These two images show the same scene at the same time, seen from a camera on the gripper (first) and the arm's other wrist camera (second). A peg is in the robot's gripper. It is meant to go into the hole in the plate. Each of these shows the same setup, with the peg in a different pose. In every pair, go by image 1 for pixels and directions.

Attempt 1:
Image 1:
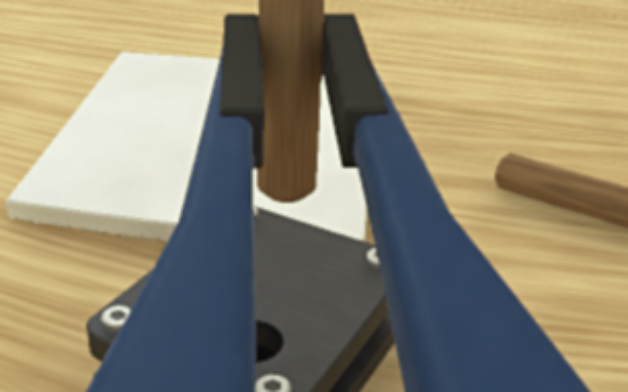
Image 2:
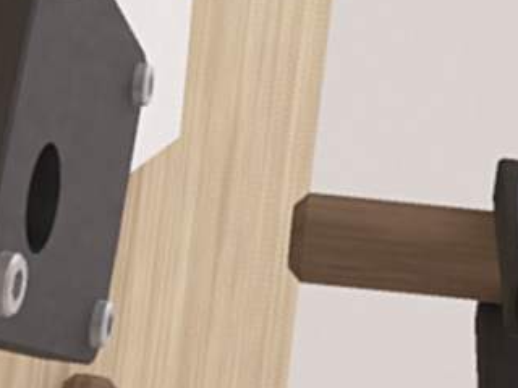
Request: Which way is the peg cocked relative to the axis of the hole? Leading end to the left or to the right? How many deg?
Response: 0°
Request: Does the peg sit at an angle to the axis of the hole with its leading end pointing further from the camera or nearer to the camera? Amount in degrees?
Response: 2° nearer
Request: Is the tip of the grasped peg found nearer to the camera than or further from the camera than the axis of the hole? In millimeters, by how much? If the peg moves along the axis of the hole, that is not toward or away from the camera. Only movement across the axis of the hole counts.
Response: 11.3 mm further
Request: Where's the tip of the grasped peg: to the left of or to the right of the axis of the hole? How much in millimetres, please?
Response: 5.3 mm right
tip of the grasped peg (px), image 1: x=286, y=192
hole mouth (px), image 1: x=250, y=340

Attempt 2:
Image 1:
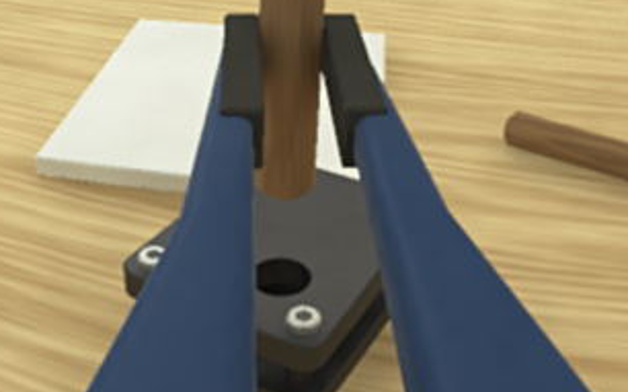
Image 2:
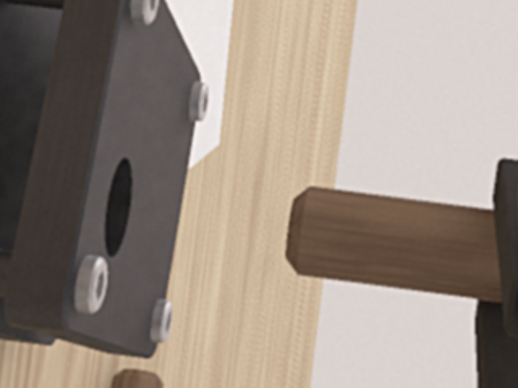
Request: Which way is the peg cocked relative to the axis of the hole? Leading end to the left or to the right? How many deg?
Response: 0°
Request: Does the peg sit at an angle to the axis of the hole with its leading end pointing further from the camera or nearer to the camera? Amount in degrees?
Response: 0°
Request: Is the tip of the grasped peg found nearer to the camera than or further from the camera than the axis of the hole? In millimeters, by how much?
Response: 0.1 mm further
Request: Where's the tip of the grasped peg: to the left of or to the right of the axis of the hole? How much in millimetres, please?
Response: 0.0 mm
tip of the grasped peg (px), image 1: x=284, y=188
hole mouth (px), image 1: x=280, y=276
